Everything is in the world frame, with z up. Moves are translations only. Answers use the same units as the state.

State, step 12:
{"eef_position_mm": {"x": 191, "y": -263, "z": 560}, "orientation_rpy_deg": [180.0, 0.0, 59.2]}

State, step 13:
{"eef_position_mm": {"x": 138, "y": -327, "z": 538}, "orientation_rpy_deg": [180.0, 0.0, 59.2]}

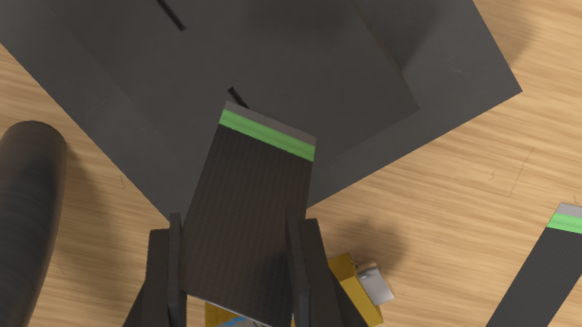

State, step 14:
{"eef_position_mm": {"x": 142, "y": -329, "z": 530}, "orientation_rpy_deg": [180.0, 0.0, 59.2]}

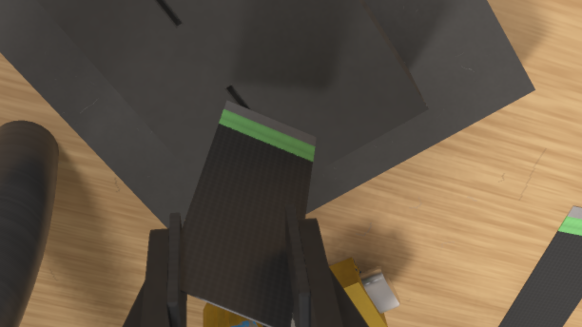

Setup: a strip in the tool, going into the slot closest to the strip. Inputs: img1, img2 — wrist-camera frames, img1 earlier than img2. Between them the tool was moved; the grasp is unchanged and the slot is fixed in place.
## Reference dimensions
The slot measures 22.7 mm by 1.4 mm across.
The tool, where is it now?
{"x": 142, "y": -329, "z": 530}

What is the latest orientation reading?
[180.0, 0.0, 59.2]

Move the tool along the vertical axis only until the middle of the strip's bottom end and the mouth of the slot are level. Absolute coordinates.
{"x": 142, "y": -329, "z": 525}

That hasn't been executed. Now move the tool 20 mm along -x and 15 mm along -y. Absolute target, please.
{"x": 122, "y": -344, "z": 530}
